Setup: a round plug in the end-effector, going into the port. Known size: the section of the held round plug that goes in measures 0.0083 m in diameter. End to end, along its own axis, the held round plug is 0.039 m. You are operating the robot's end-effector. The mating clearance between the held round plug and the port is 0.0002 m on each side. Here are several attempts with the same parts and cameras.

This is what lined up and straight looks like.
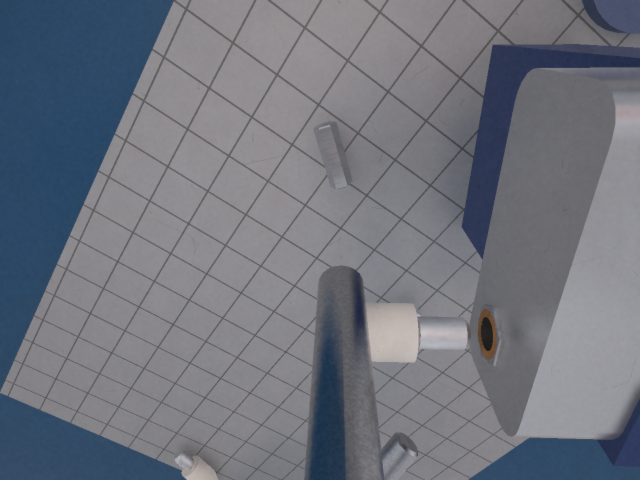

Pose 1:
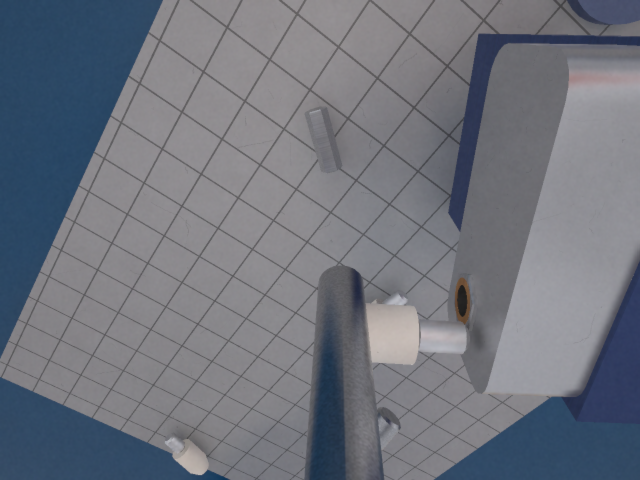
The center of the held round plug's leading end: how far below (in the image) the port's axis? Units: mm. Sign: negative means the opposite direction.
9.7
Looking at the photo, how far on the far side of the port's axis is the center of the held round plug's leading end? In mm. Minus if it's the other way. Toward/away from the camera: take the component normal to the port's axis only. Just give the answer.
-2.7
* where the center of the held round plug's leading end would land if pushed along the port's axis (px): [466, 338]
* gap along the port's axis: 0.3 mm

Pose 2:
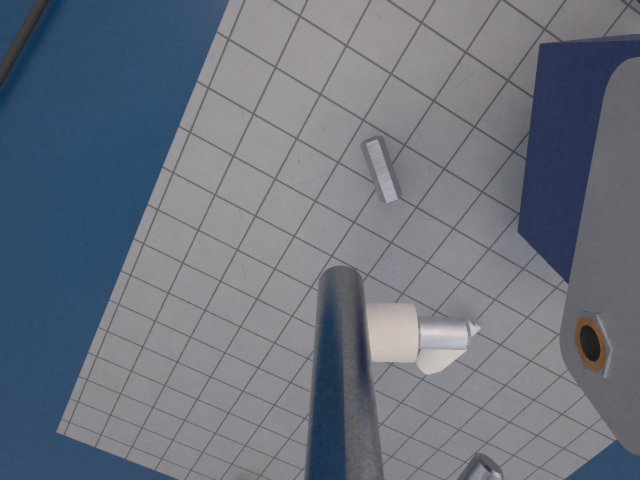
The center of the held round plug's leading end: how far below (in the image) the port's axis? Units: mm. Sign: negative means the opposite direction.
-3.7
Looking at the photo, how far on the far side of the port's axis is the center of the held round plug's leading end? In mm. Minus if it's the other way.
4.2
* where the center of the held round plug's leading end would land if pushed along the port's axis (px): [577, 328]
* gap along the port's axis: 27.3 mm

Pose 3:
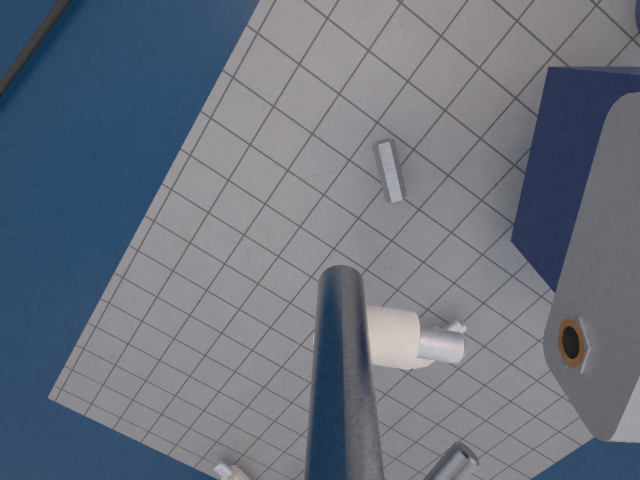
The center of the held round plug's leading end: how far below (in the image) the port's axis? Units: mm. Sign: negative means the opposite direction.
2.6
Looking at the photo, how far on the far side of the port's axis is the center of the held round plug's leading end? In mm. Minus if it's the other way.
-3.0
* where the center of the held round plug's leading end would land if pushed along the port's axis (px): [578, 352]
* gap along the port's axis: 29.8 mm

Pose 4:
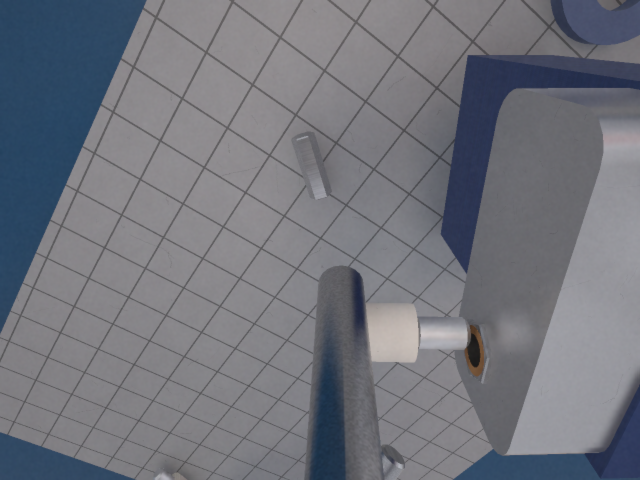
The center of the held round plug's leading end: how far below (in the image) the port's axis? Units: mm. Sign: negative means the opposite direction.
-4.2
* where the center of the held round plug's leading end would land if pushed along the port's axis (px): [472, 333]
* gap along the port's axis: 1.5 mm
